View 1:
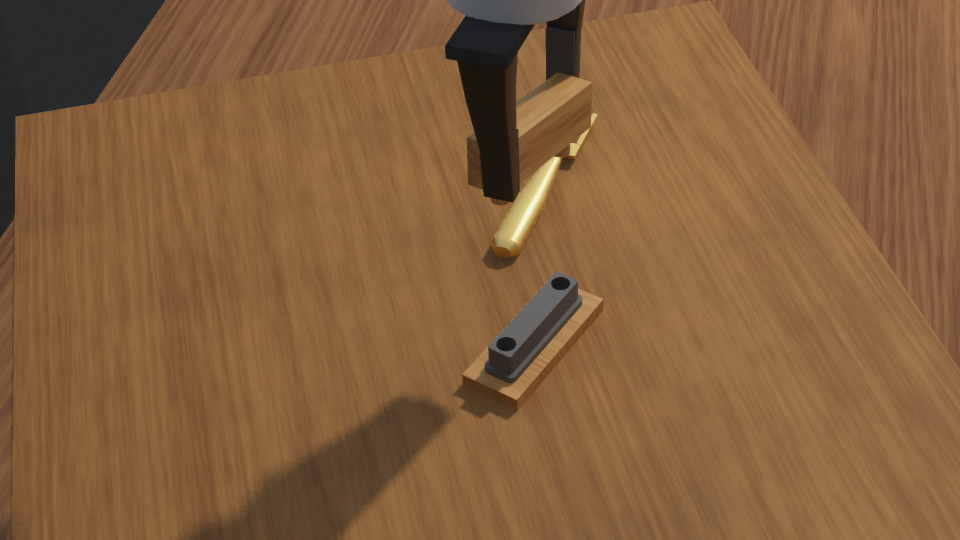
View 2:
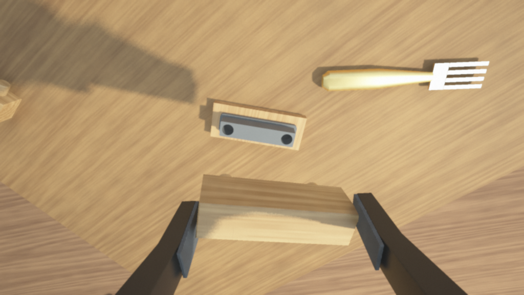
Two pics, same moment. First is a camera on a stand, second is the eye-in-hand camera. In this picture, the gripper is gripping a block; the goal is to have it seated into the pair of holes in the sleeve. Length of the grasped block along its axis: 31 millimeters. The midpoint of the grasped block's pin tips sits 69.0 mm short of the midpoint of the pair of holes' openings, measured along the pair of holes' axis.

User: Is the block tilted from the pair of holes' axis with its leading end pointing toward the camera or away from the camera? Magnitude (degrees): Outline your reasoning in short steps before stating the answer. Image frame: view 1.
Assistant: If it were straight, the block would be seen about 51° from end-on
It's seen about 59° from end-on
Its back end leans 59 - 51 = 8° away from the camera, so its leading end points toward the camera
Answer: toward, 8°
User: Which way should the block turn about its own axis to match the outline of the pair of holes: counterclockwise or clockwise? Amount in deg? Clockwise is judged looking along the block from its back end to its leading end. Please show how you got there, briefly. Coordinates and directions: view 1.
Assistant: Across its leading end, its midline runs from (523, 173) to (539, 179)
Matched to the pair of holes, that would run from (522, 173) to (539, 179)
So it's rolled about 1° clockwise
Answer: counterclockwise, 1°
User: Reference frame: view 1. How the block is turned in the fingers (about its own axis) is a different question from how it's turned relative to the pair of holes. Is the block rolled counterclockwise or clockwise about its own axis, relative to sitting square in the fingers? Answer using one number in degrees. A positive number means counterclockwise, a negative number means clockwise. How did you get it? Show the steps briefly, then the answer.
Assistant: Across its leading end, its midline runs from (523, 173) to (539, 179)
Square in the fingers, that would run from (521, 174) to (540, 178)
So it's rolled about 14° clockwise
Answer: -14
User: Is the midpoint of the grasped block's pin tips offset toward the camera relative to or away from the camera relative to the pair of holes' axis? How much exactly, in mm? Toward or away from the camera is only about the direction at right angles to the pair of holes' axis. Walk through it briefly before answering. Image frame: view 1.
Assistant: View 1: leading end at (531, 176), pair of holes at (534, 313)
View 2: leading end at (269, 184), pair of holes at (257, 134)
Let g be the gap along the axis, d the offset away from view 1's camera, and s the offset to the right in view 1
s ≈ 0.1 mm
In view 1 it looks 55.0 mm out along the axis: 0.72 g + 0.7 d = 55.0
In view 2 it looks 7.1 mm across the axis (right is positive): 0.9 d + 0.45 s = 7.1
Solving: g = 68.8 mm, d = 7.8 mm
Answer: away, 7.8 mm
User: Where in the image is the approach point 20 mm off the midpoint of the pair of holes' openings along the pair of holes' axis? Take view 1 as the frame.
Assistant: (533, 279)
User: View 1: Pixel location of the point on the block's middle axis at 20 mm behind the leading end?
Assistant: (531, 133)
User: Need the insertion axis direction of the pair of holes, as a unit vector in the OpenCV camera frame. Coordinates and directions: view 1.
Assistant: [0.04, 0.74, 0.67]
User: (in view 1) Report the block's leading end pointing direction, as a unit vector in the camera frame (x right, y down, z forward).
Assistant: [0.02, 0.82, 0.57]
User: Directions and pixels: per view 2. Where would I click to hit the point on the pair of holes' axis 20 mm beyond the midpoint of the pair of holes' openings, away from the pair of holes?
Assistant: (256, 146)
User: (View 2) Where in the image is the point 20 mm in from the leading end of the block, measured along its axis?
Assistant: (275, 209)
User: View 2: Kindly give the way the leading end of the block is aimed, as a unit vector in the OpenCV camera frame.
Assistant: [-0.13, -0.42, 0.90]
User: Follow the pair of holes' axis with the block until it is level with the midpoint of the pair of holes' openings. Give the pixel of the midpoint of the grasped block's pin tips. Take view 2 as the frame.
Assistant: (267, 130)
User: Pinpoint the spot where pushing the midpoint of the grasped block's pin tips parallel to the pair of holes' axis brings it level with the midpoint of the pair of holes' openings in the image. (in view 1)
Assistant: (533, 300)
